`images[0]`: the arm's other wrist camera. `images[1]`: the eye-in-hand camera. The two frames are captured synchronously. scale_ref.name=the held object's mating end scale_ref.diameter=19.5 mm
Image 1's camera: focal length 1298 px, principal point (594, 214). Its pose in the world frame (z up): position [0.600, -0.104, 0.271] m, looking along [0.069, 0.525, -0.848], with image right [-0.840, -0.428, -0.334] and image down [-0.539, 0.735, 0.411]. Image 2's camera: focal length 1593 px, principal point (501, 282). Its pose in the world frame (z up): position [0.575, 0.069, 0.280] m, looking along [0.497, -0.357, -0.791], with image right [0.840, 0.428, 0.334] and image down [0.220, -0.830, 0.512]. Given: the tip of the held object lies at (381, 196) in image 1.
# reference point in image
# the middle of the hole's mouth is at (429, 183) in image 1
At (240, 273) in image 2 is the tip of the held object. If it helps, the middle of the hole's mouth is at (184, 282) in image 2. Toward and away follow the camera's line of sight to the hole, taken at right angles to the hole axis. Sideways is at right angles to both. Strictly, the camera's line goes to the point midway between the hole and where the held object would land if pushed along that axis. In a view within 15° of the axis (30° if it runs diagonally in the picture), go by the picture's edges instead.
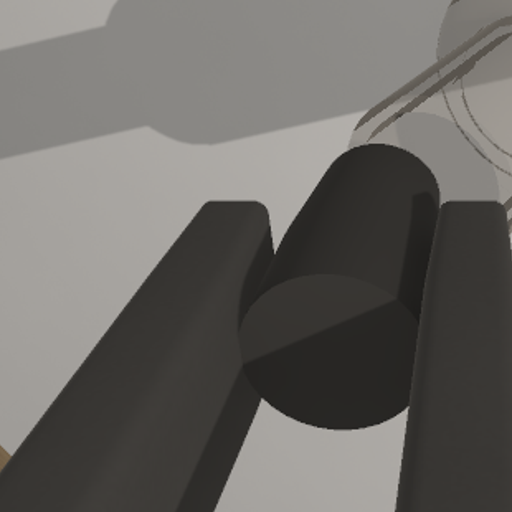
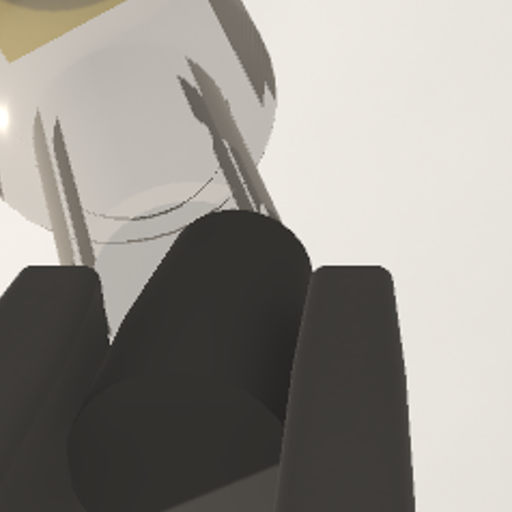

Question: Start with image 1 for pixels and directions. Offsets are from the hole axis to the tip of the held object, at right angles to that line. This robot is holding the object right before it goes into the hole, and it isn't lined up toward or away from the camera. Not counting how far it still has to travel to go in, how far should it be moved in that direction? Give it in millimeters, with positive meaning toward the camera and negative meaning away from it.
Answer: +5.2 mm
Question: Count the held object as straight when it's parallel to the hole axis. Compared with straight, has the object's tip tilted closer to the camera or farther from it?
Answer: Farther from the camera.
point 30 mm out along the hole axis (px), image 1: (311, 287)
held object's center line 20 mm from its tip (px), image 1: (357, 277)
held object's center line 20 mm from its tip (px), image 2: (211, 373)
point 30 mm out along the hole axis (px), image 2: (240, 444)
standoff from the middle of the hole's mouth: 2.8 mm
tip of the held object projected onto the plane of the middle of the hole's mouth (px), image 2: (235, 260)
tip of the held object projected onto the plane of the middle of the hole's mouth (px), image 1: (391, 188)
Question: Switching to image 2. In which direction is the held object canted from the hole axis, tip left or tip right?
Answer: right
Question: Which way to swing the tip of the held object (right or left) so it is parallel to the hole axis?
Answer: left
